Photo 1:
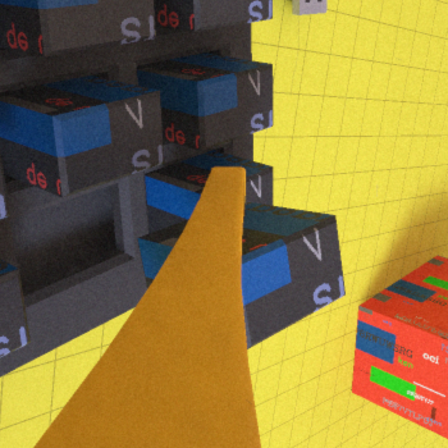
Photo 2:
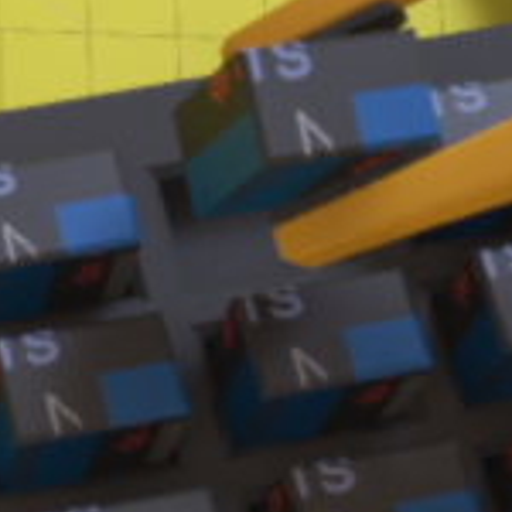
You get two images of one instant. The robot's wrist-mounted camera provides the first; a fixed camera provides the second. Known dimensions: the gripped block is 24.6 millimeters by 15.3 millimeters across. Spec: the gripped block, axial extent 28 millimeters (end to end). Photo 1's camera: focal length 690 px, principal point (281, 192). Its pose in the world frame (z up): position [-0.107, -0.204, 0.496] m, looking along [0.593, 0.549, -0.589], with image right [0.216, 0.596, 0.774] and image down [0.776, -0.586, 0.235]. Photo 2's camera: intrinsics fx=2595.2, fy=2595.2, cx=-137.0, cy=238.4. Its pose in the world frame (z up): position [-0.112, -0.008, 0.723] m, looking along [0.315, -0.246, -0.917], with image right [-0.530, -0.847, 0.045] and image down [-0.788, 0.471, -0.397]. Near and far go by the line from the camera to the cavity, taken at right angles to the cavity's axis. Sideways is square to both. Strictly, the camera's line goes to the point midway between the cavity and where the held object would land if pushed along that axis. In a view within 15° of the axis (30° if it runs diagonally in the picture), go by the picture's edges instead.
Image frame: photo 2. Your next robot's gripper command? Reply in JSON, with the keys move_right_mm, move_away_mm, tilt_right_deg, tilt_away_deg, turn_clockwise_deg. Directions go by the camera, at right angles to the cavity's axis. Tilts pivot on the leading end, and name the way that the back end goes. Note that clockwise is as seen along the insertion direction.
{"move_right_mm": 2.7, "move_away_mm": 6.8, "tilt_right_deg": -12, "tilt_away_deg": 5, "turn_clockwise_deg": 0}
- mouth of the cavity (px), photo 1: (76, 239)
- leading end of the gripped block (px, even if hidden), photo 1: (195, 254)
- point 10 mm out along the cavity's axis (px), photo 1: (105, 252)
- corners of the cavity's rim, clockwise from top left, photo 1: (14, 222), (122, 184), (129, 254), (26, 299)
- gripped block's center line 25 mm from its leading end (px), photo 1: (282, 276)
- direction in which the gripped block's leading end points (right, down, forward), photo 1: [-0.69, -0.09, 0.72]
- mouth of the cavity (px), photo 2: (261, 213)
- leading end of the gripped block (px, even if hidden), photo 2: (266, 154)
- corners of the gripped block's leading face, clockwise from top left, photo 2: (177, 118), (332, 97), (354, 191), (198, 213)
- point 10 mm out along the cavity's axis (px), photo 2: (274, 185)
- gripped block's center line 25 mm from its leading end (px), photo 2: (332, 101)
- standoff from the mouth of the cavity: 30.7 mm
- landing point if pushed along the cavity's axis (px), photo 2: (227, 243)
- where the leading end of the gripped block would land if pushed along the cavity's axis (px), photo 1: (98, 215)
